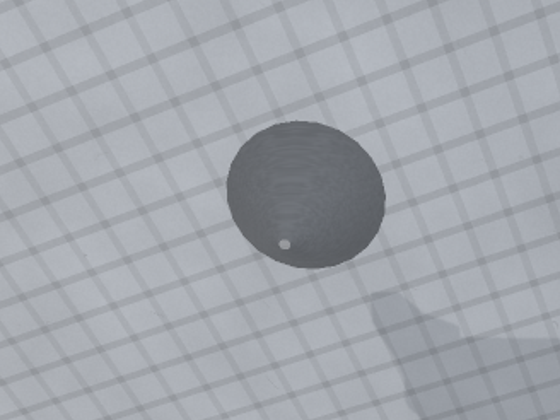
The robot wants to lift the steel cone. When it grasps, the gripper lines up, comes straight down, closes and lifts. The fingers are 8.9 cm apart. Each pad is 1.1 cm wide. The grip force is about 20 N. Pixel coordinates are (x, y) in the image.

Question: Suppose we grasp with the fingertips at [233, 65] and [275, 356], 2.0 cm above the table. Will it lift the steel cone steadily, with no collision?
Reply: No
